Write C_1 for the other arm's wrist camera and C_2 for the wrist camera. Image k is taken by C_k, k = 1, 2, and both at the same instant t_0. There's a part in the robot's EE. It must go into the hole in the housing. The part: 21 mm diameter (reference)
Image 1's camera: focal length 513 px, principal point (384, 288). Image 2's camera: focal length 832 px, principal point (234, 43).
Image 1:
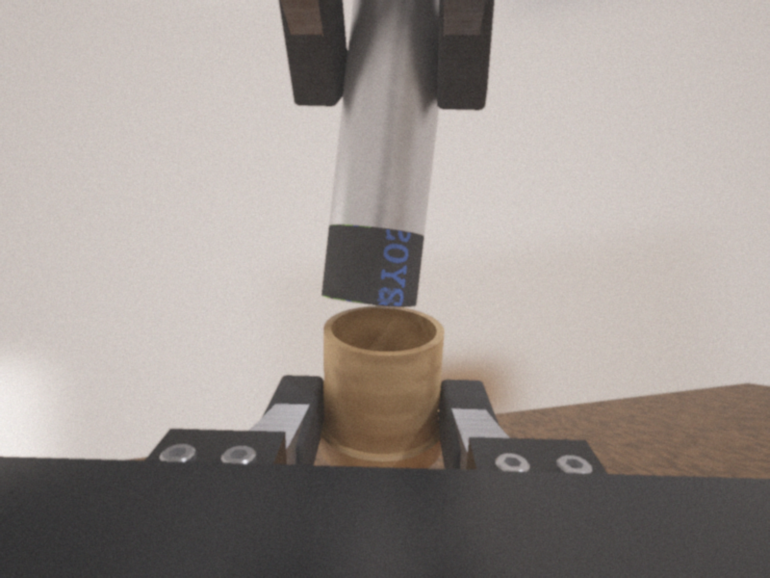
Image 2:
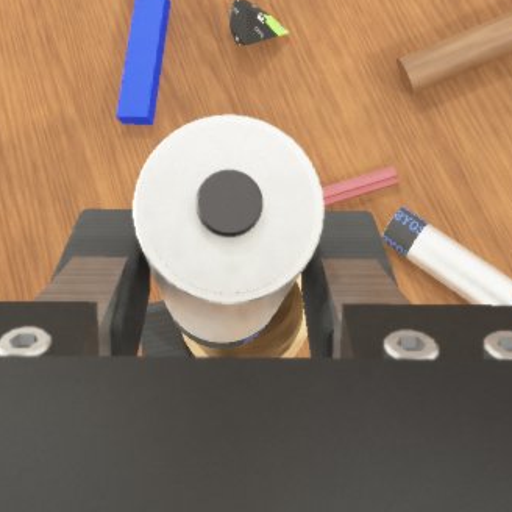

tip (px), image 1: (368, 301)
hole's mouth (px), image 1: (384, 327)
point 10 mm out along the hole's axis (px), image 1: (385, 283)
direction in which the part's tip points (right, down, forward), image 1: [-0.11, 0.99, 0.04]
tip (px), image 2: (221, 289)
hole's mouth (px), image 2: (244, 308)
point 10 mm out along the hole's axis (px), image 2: (245, 320)
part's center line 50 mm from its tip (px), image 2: (226, 238)
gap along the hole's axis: 3.9 mm
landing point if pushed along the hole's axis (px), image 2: (221, 285)
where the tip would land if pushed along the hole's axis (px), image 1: (368, 318)
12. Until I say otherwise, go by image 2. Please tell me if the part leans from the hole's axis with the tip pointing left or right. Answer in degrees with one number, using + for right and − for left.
-1
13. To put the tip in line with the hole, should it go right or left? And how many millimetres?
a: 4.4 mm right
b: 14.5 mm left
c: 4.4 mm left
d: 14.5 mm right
a
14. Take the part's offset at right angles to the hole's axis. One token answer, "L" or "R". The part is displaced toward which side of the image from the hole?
L
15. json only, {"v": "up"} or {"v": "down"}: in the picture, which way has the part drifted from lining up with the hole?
{"v": "up"}
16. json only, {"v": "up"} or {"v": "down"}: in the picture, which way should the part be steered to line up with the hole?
{"v": "down"}
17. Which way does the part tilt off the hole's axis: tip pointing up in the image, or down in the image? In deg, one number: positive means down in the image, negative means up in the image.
18
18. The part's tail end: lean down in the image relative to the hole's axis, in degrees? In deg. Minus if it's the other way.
-18
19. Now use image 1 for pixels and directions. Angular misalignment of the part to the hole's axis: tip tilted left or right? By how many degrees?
left, 5 deg
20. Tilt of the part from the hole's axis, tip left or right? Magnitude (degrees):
left, 5 deg
